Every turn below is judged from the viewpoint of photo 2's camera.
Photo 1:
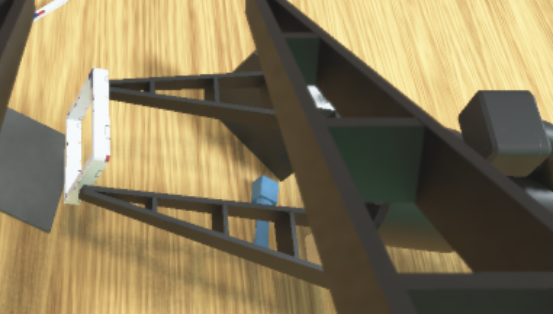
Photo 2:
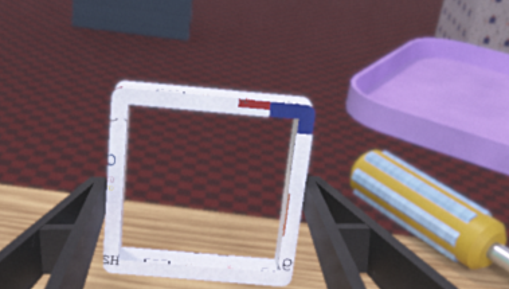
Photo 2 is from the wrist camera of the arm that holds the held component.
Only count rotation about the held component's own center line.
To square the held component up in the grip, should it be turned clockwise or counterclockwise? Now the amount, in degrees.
counterclockwise, 5°

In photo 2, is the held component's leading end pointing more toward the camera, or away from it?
away
